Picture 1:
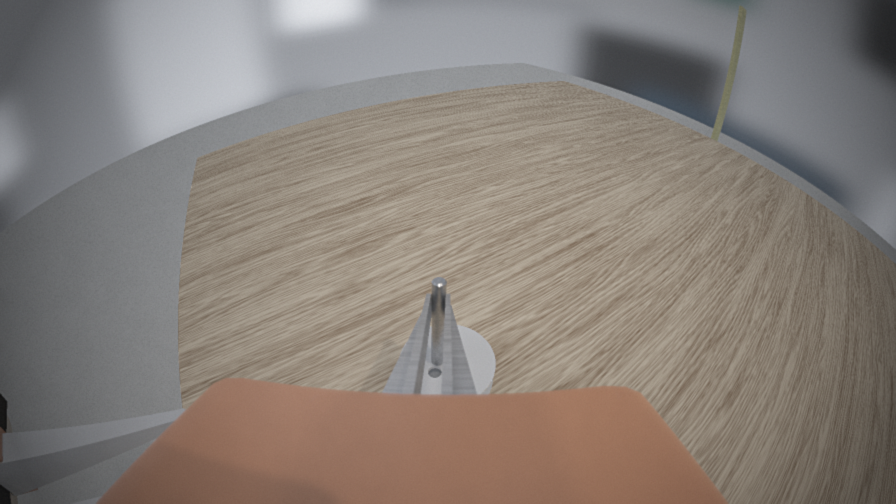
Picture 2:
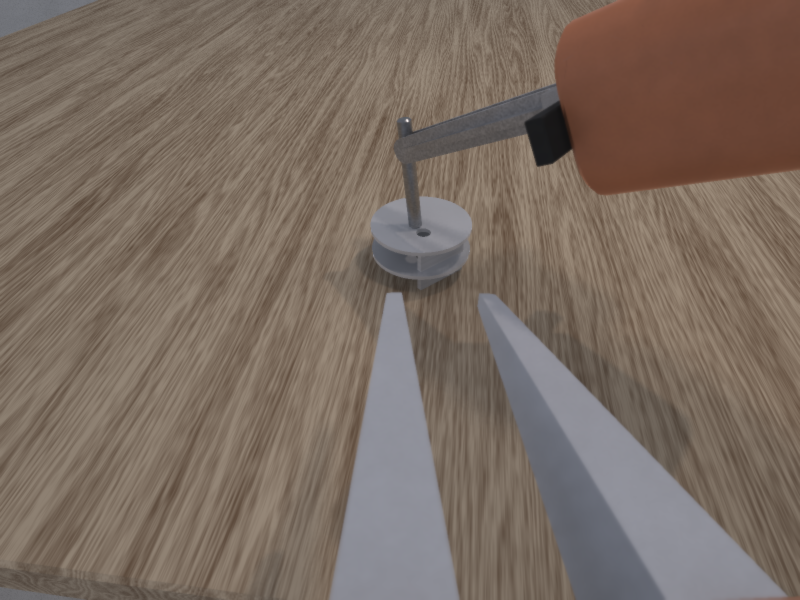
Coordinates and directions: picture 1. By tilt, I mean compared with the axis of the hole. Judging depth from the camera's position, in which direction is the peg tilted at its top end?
Away from the camera's position

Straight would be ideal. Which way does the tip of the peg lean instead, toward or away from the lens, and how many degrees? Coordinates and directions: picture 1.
Toward the lens, 9°

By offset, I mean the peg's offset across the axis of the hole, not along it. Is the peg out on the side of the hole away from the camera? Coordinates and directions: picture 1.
Yes

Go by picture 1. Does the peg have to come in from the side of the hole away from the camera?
Yes

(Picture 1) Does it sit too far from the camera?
Yes.

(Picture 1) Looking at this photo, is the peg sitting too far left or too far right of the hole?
It's sitting too far right.

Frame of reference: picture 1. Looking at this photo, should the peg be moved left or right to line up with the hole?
It should be moved left.

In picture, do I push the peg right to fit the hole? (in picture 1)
No

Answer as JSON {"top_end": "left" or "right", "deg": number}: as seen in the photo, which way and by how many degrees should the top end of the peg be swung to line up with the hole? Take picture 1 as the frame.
{"top_end": "left", "deg": 3}
